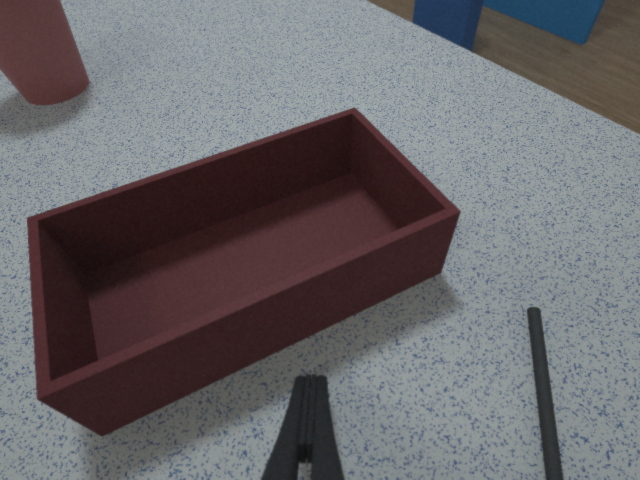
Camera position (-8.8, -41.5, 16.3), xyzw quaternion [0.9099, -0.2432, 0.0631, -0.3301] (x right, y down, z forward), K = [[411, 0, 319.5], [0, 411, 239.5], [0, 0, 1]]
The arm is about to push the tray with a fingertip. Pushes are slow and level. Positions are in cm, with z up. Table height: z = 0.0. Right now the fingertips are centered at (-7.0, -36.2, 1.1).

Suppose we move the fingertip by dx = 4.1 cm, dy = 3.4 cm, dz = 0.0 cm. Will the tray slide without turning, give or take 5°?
No.

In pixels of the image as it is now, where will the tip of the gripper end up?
(356, 270)

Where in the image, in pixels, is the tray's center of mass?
(250, 255)

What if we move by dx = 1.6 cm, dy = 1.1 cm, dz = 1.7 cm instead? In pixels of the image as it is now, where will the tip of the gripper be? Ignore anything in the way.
(332, 317)

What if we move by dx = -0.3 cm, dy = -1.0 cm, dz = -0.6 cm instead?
(317, 416)

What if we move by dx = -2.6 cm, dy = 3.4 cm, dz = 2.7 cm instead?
(194, 308)

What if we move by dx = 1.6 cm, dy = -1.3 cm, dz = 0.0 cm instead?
(367, 390)

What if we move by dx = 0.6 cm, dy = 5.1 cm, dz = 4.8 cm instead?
(251, 201)
